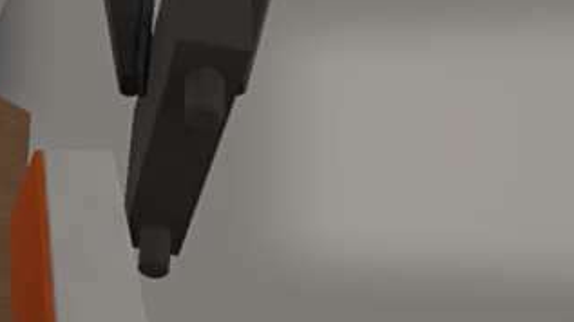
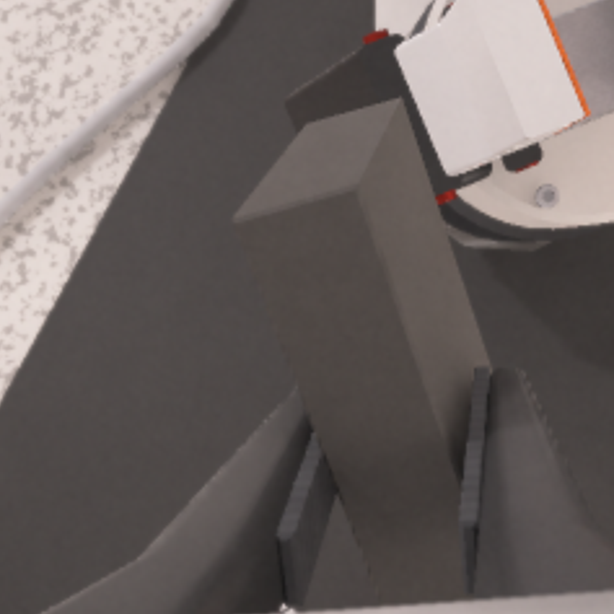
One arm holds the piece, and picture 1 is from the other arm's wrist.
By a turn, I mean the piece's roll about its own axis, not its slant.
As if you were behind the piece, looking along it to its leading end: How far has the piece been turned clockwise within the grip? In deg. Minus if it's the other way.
-13

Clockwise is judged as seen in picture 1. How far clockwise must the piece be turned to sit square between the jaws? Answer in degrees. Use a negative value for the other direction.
-13
